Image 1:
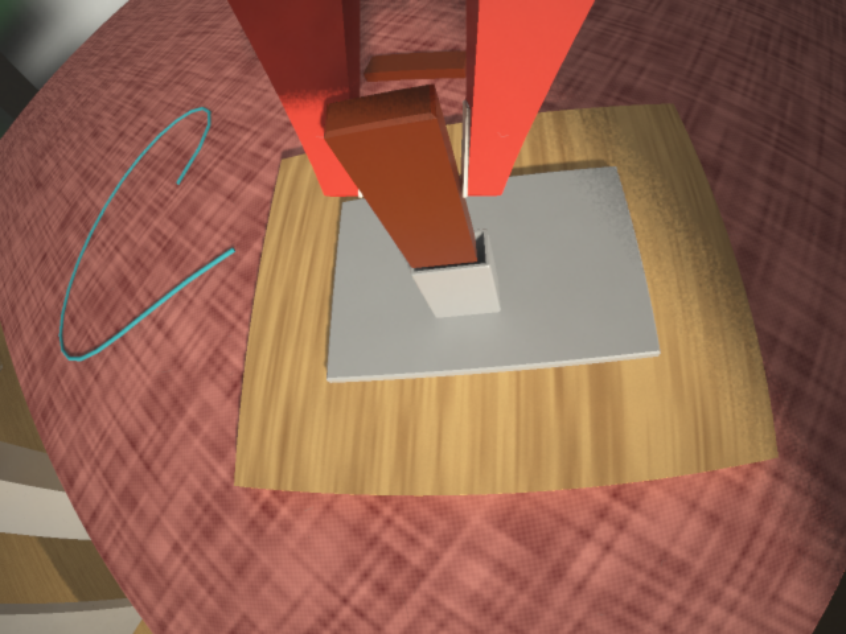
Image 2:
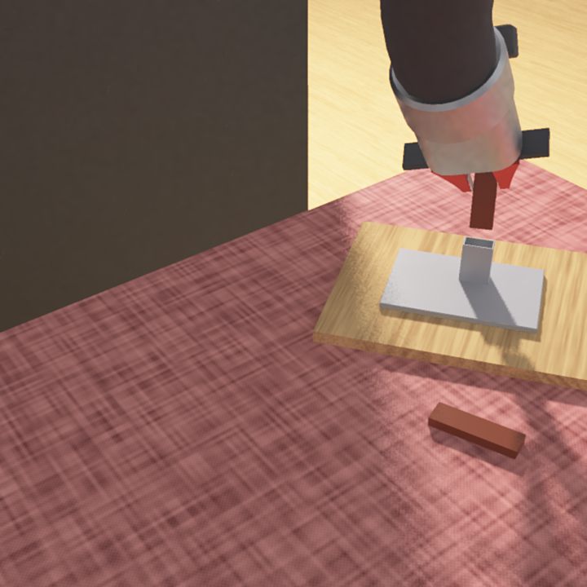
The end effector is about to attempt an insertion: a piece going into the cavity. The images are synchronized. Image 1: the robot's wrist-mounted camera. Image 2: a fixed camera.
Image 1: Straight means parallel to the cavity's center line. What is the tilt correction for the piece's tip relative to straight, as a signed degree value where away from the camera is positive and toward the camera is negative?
-9°
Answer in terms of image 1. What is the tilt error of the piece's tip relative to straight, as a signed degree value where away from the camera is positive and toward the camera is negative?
+9°
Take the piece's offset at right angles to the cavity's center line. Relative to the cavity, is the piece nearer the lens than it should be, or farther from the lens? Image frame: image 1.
Nearer
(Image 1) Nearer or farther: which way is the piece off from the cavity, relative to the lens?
Nearer
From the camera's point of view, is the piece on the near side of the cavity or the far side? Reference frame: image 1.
The near side.
